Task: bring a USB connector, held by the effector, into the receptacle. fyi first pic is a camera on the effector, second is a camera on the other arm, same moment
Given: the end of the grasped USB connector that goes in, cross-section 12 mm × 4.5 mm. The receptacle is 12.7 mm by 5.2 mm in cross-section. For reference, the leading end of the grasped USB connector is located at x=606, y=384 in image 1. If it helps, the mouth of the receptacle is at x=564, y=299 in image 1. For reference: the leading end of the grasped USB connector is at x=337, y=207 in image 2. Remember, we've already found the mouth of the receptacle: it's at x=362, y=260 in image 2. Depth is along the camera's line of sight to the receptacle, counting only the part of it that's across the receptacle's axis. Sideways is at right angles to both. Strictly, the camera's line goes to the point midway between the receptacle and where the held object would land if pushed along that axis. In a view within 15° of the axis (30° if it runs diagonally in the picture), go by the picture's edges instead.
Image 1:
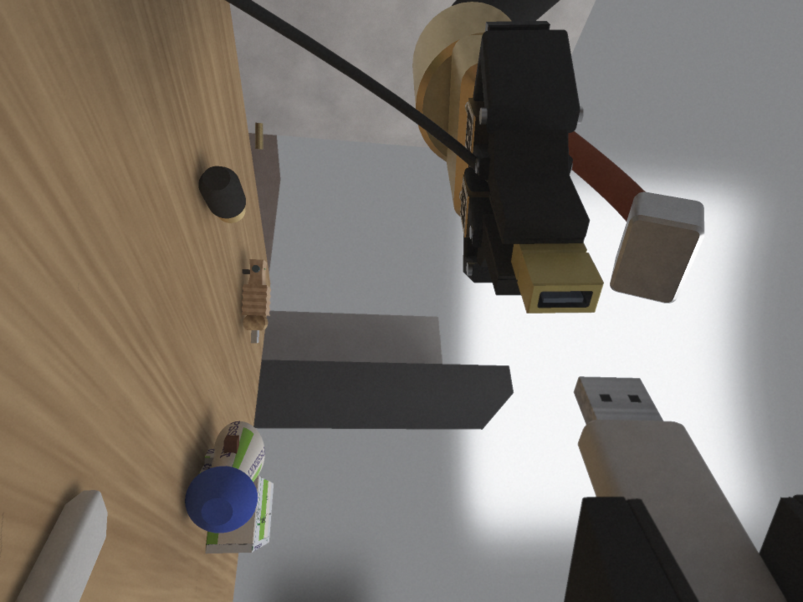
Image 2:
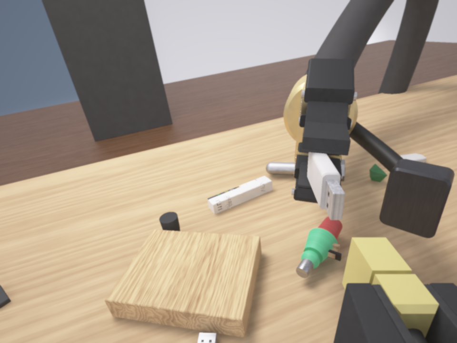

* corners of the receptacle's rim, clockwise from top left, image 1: x=540, y=291, x=593, y=290, x=588, y=307, x=536, y=308
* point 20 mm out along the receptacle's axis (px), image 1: x=588, y=359
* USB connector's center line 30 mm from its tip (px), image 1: x=675, y=532
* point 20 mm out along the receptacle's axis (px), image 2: x=338, y=221
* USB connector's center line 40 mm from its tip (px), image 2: x=316, y=165
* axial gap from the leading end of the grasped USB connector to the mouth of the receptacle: 29.3 mm
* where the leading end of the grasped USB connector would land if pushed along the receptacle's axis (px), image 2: x=372, y=260
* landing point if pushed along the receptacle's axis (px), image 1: x=567, y=290
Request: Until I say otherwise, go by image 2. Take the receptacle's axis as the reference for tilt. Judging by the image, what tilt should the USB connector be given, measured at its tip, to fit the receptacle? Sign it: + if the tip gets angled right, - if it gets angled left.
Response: 3°
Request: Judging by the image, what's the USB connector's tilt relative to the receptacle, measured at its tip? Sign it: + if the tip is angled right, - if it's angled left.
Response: -3°
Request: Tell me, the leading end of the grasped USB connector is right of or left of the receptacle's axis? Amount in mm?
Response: right, 2.4 mm
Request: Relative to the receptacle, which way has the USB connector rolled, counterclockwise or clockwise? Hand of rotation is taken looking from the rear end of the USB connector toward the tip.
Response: clockwise
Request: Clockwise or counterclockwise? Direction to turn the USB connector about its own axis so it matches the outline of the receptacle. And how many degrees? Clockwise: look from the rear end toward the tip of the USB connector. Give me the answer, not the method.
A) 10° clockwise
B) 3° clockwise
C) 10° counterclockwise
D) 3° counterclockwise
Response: D
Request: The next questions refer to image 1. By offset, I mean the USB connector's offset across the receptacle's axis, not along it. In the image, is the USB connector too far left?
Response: No
